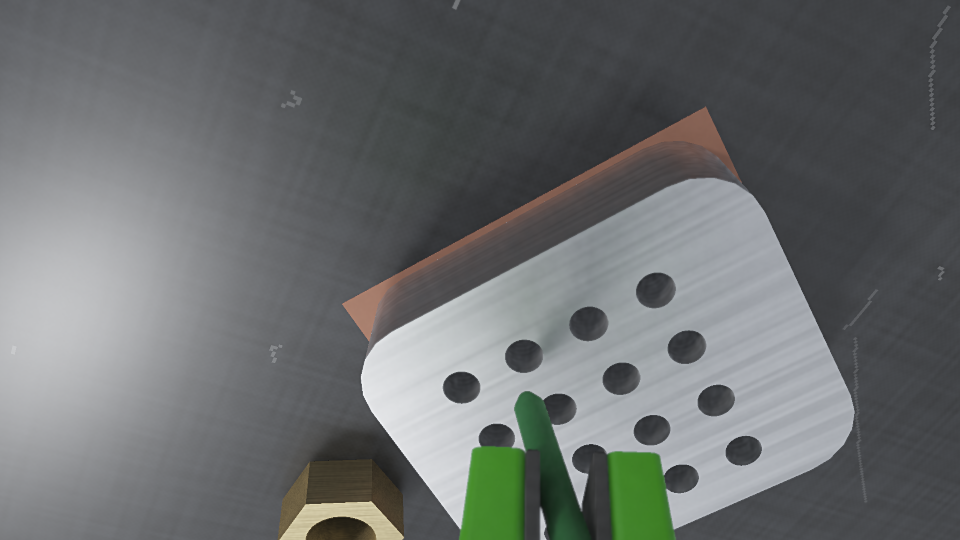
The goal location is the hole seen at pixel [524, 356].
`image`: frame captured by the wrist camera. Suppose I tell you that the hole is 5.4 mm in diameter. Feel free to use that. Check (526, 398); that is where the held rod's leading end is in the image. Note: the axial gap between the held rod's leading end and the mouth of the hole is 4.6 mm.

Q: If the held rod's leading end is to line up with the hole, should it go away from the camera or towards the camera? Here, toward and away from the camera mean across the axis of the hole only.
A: towards

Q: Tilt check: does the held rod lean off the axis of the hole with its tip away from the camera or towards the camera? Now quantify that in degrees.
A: away, 3°

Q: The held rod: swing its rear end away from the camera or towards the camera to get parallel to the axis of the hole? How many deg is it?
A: away, 3°

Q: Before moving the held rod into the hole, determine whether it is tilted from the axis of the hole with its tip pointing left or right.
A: left

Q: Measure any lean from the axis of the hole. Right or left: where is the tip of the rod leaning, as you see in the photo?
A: left
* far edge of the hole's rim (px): (525, 372)
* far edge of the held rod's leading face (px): (527, 405)
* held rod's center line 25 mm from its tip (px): (562, 512)
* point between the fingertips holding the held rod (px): (561, 476)
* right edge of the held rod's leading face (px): (535, 397)
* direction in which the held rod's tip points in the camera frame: [-0.10, -0.36, 0.93]
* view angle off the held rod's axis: 31°
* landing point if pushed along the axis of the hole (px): (524, 380)
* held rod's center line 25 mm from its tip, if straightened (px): (539, 524)
